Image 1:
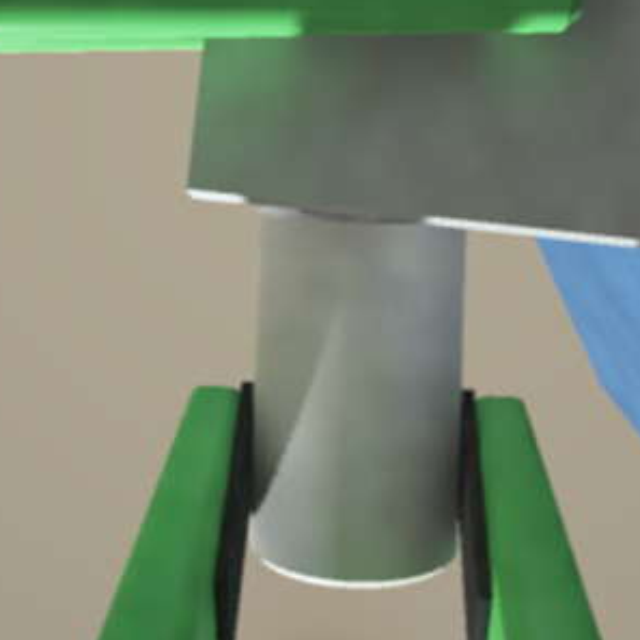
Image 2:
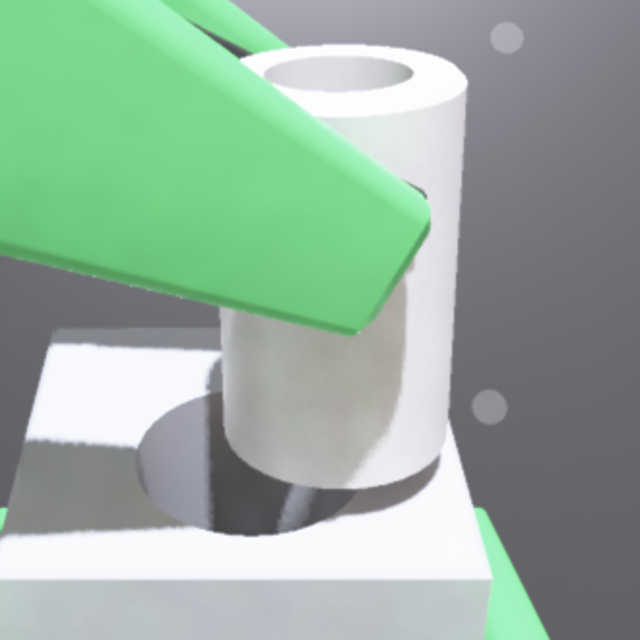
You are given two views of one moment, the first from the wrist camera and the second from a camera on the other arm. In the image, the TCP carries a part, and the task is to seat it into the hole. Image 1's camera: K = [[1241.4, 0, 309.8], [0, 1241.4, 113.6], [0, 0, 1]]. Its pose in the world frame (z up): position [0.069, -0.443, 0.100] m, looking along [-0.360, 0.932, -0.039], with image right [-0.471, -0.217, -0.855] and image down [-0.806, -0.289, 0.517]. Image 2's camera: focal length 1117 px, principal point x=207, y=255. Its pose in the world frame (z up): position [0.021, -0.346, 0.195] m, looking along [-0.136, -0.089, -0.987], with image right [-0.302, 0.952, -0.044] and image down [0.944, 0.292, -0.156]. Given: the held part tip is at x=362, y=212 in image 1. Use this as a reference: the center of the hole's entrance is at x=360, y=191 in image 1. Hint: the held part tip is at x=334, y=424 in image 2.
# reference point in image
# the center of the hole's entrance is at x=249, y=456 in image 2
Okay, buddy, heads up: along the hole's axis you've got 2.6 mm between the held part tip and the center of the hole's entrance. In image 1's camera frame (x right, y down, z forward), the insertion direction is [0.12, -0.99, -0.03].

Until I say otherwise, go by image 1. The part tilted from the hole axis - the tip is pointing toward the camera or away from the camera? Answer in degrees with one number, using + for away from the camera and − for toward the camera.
1

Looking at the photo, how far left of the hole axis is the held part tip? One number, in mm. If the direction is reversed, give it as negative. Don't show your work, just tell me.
-0.4

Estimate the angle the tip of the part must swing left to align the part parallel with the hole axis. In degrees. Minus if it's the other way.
-5

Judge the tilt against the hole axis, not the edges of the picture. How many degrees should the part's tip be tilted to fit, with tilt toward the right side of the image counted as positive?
5°

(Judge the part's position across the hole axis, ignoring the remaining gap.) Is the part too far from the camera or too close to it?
Too far from the camera, by 7.4 mm.

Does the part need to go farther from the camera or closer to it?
Closer to the camera, by 7.4 mm.
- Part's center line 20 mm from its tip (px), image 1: x=356, y=429
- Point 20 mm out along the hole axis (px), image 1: x=333, y=420
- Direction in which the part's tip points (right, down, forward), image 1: [0.03, -1.00, -0.02]
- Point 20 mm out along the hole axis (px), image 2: x=249, y=255
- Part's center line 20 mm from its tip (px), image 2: x=336, y=208
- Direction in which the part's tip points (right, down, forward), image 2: [0.04, 0.92, 0.40]
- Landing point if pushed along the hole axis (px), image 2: x=333, y=448
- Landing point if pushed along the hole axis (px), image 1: x=365, y=184

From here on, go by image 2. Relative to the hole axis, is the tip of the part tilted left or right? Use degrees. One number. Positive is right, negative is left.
1
